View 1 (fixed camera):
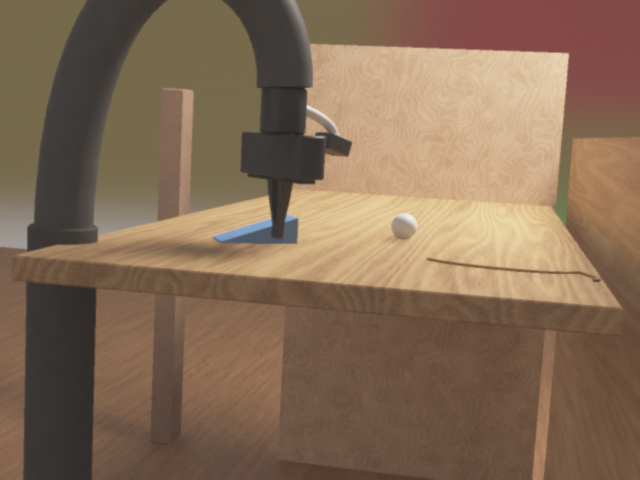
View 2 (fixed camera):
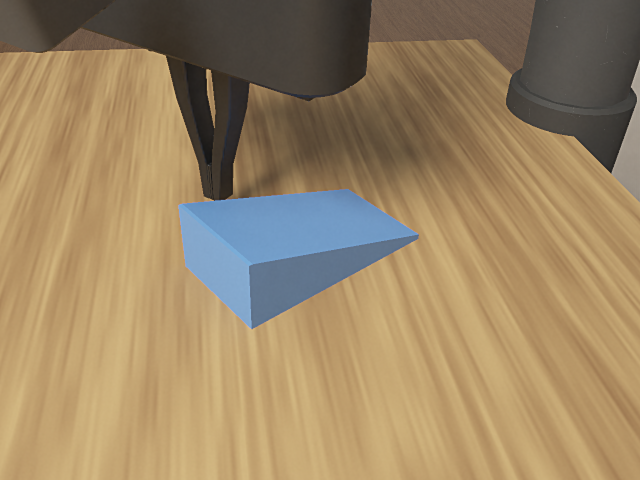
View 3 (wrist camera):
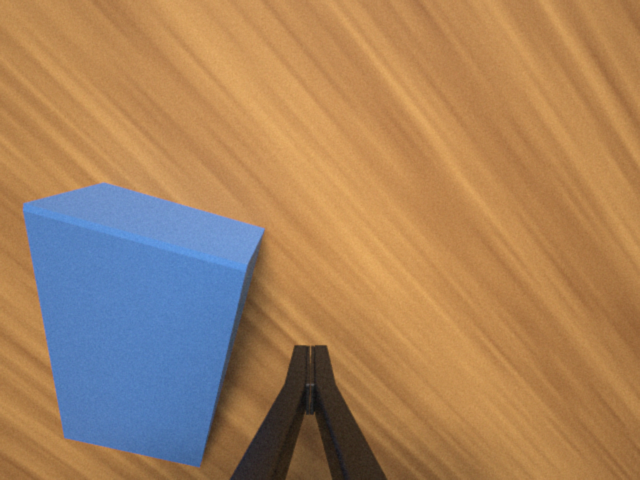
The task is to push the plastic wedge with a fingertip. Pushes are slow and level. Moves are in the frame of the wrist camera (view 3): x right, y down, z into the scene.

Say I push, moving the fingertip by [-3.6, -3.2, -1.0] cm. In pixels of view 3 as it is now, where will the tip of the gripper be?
[202, 273]

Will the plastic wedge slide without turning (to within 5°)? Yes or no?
No

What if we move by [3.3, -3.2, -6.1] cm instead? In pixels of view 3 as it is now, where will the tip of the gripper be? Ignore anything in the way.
[466, 293]

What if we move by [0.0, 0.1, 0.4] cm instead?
[310, 356]

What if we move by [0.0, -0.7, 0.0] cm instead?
[310, 340]
